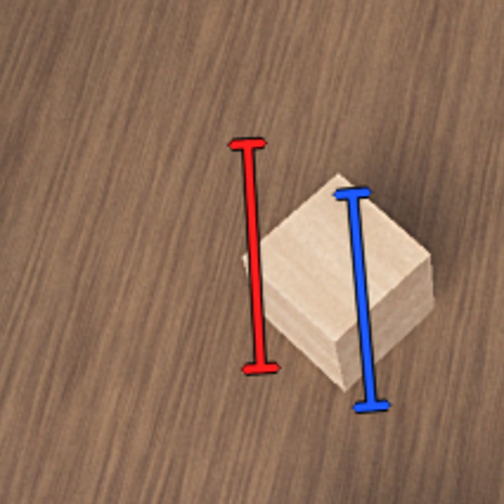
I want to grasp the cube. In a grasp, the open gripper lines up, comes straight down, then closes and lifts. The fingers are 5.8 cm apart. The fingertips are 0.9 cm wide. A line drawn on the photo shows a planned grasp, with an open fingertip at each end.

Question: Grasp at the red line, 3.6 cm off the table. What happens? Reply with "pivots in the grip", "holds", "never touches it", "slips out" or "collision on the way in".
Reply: never touches it
